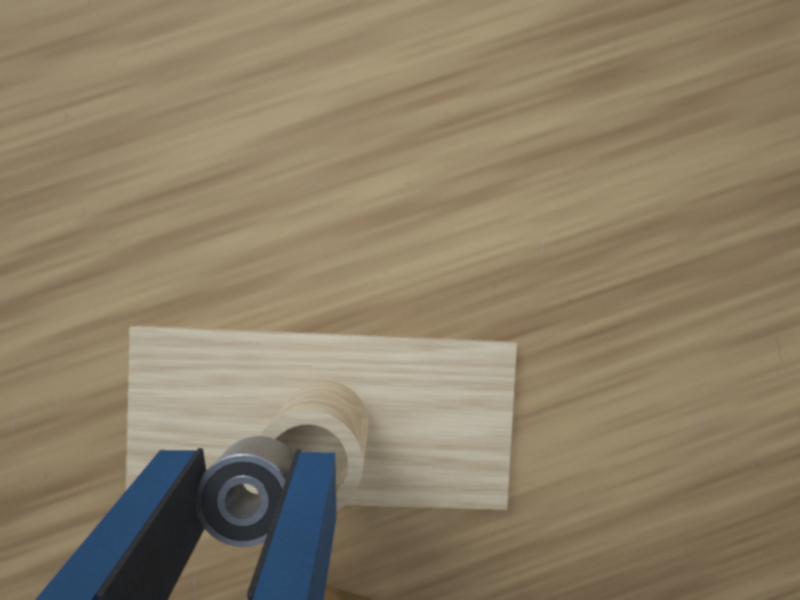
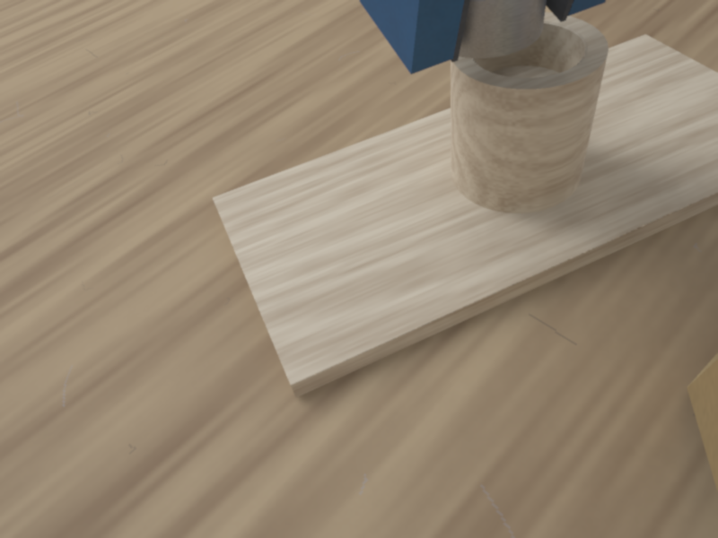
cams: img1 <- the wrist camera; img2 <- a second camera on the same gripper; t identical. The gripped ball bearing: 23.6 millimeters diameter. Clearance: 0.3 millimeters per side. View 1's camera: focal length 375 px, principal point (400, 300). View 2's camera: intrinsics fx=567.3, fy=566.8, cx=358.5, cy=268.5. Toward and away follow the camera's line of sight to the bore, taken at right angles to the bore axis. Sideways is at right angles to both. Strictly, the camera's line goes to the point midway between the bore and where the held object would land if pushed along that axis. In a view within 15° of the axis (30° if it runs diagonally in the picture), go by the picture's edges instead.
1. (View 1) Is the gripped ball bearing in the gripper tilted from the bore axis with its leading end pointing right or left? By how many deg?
0°
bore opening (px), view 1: (306, 465)
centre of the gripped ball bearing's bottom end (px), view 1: (258, 477)
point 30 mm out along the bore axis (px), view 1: (277, 530)
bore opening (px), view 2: (527, 47)
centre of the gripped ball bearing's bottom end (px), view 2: (483, 28)
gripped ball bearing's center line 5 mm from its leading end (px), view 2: (484, 4)
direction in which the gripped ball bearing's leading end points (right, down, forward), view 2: [0.13, 0.65, 0.75]
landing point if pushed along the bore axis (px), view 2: (481, 64)
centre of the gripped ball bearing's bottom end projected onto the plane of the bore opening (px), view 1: (267, 464)
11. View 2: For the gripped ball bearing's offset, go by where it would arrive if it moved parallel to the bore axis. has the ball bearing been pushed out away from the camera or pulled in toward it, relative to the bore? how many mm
pulled in toward the camera, 6.8 mm
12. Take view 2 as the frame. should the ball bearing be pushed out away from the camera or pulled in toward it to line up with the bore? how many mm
pushed out away from the camera, 6.8 mm
